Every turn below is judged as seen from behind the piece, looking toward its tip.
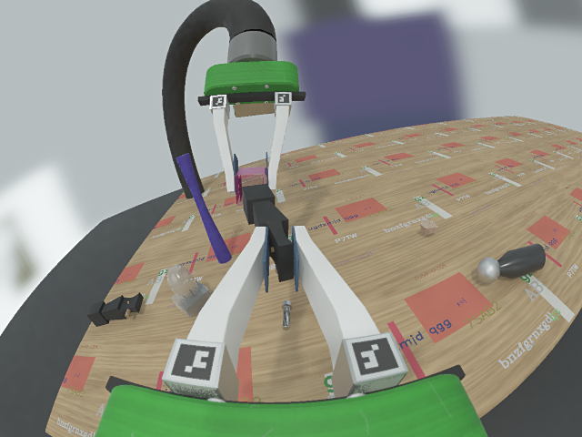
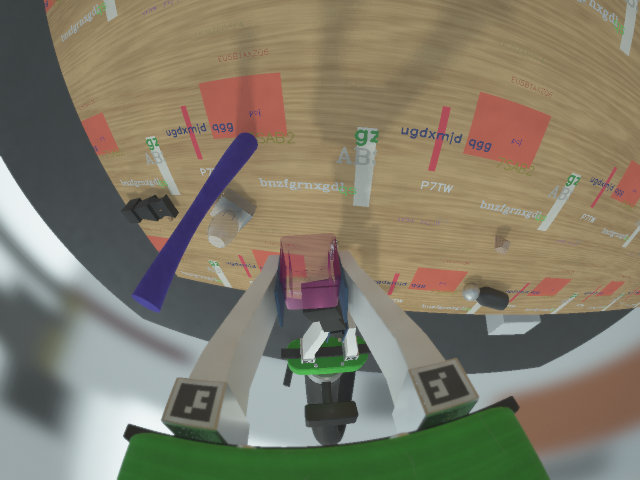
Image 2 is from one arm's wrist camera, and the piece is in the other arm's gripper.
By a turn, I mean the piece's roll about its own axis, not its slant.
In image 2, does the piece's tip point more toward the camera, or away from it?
Toward
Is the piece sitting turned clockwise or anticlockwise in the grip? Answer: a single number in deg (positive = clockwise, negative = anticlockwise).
1.3
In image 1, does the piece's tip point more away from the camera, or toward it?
Away
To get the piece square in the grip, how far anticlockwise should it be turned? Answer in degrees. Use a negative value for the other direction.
1.3
